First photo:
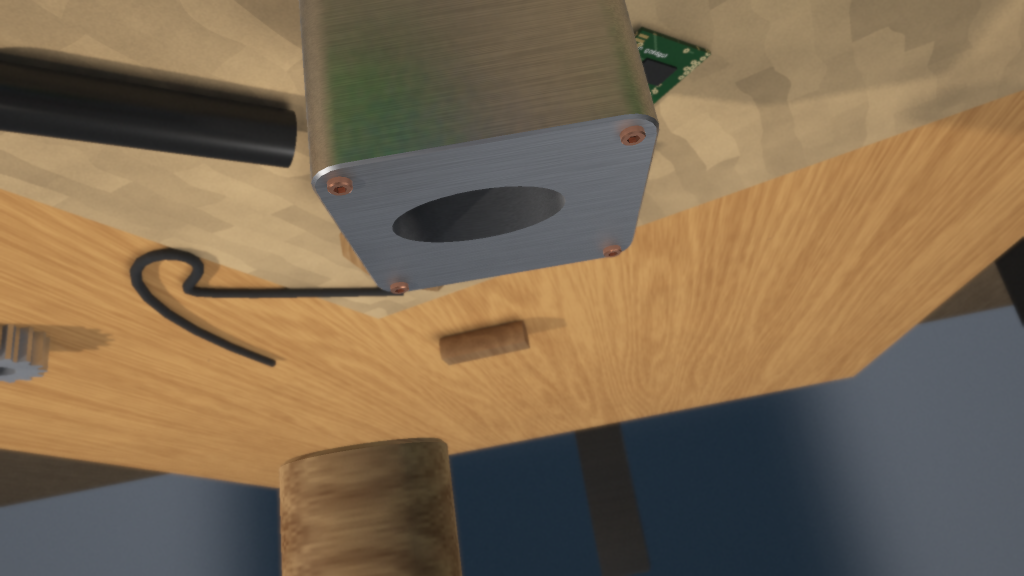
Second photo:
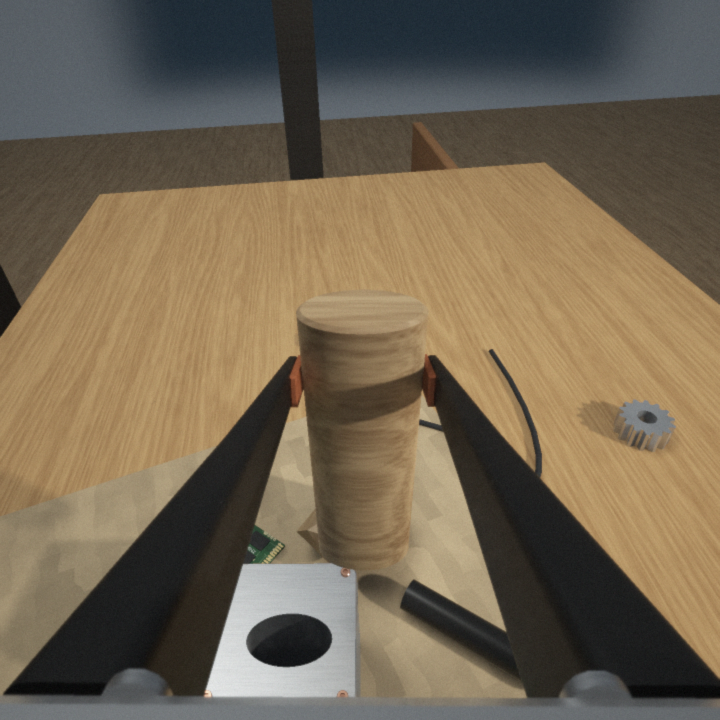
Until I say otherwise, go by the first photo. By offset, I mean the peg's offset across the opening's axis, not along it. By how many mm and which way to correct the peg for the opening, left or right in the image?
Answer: 30.6 mm right

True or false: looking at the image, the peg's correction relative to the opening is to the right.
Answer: True

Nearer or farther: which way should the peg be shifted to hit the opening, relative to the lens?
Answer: Nearer
